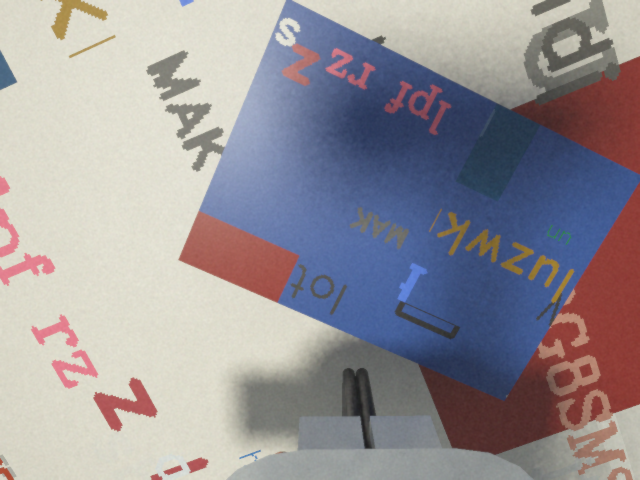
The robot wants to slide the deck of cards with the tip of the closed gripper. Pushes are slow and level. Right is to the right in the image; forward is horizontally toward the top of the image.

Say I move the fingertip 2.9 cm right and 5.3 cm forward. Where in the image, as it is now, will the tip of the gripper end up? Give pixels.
[466, 225]

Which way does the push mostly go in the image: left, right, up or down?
up

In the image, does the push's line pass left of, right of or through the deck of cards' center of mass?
Right of it

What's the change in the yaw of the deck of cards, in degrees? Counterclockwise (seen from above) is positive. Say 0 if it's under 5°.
34

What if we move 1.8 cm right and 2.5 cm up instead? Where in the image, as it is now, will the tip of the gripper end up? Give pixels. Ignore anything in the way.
[435, 460]

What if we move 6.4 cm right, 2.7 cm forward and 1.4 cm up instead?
[616, 338]

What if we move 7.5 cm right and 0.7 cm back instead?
[608, 424]
